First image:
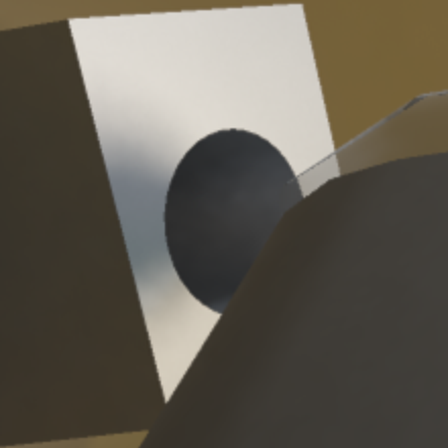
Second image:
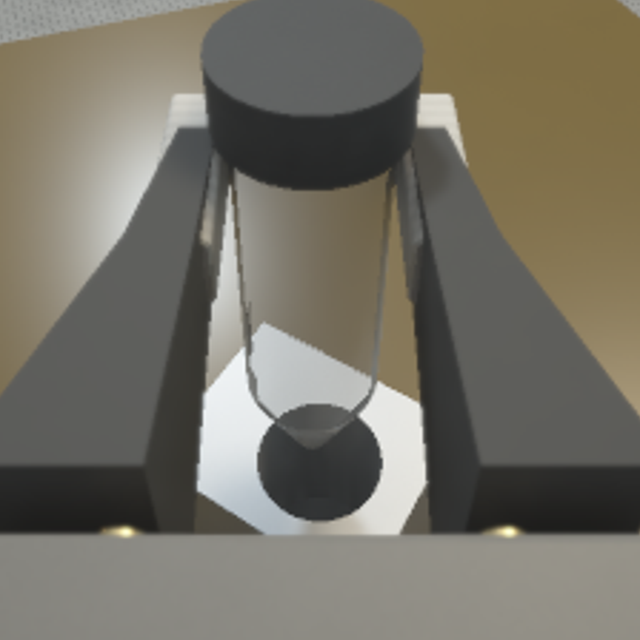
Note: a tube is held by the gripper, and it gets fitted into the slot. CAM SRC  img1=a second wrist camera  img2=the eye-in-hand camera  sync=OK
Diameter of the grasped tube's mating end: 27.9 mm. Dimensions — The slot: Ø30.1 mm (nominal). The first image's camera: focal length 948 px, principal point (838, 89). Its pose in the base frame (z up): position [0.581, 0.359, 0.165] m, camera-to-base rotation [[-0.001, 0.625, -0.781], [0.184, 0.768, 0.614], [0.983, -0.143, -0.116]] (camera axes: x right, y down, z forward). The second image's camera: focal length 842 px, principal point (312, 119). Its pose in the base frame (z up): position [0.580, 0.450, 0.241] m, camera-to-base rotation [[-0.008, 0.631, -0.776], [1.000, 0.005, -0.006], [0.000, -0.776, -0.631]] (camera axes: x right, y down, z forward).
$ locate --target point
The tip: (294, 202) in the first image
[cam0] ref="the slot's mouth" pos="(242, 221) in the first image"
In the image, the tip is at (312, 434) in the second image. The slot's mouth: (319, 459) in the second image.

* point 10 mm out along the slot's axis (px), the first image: (299, 213)
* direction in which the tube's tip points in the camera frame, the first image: [-0.98, 0.14, 0.12]
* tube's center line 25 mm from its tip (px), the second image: (312, 372)
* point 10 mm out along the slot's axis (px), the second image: (319, 436)
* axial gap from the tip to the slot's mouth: 0.98 cm
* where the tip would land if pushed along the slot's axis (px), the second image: (312, 456)
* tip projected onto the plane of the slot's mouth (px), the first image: (237, 210)

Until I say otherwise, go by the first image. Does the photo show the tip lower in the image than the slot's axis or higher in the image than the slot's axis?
higher

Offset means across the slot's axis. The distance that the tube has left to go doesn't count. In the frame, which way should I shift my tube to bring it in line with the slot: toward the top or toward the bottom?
bottom
